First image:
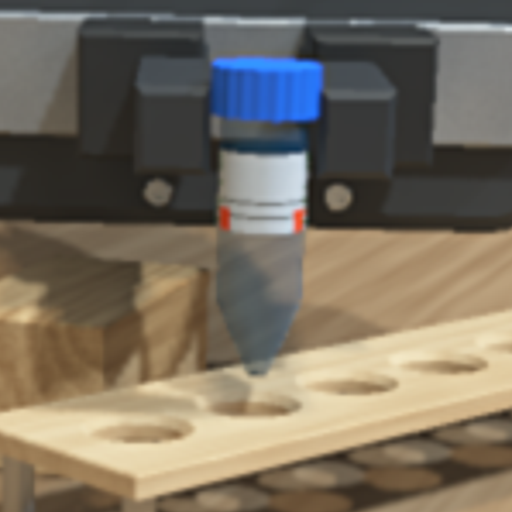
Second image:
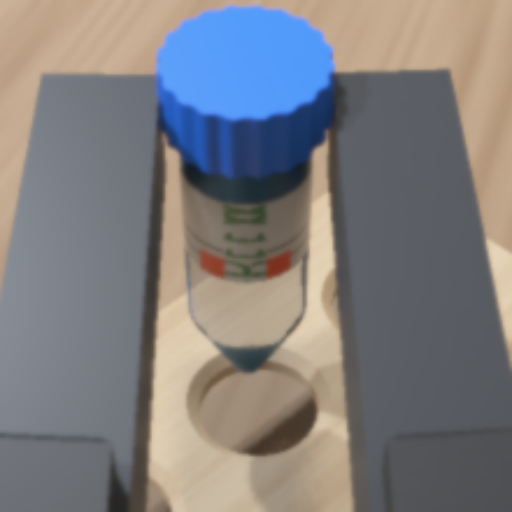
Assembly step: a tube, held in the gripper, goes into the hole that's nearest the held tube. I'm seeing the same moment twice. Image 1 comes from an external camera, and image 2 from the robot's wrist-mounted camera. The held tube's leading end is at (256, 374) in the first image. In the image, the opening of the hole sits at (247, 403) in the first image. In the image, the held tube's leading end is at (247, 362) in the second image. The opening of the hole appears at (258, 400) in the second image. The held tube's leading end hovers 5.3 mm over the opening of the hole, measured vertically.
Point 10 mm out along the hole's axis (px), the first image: (249, 342)
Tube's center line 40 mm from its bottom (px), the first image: (265, 117)
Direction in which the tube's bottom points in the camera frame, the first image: [-0.02, 0.95, 0.32]
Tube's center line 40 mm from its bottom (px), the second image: (245, 121)
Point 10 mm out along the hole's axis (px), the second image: (258, 353)
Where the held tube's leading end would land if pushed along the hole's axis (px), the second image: (248, 387)
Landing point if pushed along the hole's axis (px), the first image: (255, 407)
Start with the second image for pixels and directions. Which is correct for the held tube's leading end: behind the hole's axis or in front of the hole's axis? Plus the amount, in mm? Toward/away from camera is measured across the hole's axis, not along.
Behind, 2.0 mm
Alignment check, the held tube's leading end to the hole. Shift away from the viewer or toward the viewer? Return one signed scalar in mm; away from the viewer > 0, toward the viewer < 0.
-2.0
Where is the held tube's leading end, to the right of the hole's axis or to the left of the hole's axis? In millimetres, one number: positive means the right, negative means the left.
-1.3
